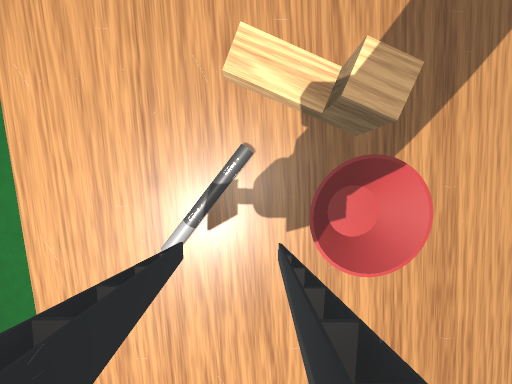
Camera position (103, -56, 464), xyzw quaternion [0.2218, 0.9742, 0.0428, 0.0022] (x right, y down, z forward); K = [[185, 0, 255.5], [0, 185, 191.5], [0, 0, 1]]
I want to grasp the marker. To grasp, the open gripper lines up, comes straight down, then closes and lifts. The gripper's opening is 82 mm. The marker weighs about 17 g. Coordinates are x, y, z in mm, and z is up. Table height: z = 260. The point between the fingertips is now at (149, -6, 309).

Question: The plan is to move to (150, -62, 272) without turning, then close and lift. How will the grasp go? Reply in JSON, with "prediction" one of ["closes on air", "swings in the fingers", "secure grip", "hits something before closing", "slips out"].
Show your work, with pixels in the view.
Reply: Open fingertips: (170, 189) and (249, 190)
Their height above the table: 12 mm
Way in: clear.
The fingers overlap it by 4 mm from their tips.
They meet a corner or a slope.
That's too steep for friction to hold.
Answer: {"prediction": "slips out"}
